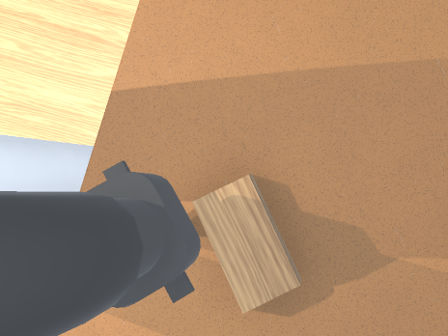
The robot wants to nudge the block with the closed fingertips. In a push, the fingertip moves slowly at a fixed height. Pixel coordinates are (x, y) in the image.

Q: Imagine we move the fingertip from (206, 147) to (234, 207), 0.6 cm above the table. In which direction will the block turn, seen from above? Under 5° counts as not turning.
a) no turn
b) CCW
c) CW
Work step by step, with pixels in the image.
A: In the image, it goes mostly down.
The center of mass is at (247, 240).
The push's line passes through the center of mass.
Pushing down, through the center of mass, slides it with almost no turn.
Answer: a
